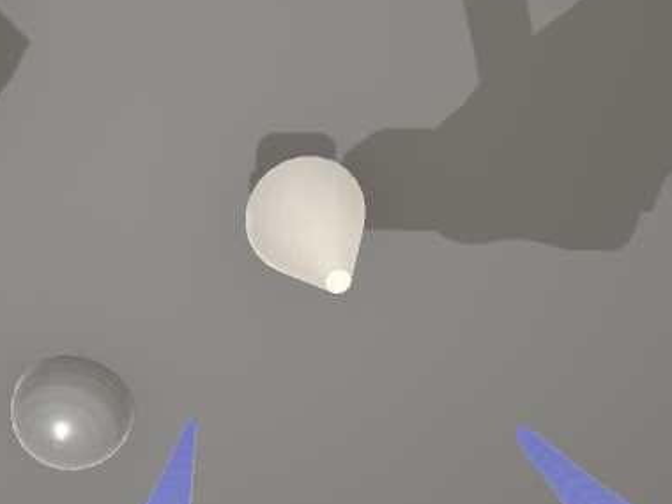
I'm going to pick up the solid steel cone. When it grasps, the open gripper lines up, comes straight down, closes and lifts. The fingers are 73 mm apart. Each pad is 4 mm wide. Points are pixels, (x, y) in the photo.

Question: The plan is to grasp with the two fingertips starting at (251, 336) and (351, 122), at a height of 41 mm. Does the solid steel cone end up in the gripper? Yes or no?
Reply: No
